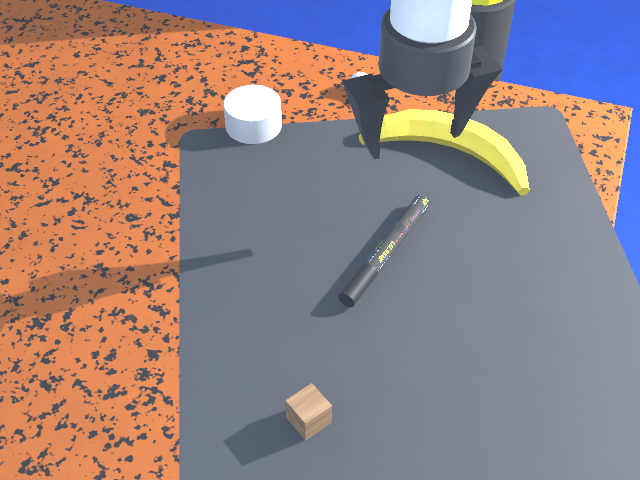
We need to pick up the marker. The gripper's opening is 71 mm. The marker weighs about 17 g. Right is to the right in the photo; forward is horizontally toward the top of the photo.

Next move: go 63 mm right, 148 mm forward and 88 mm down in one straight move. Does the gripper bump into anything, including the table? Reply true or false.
true
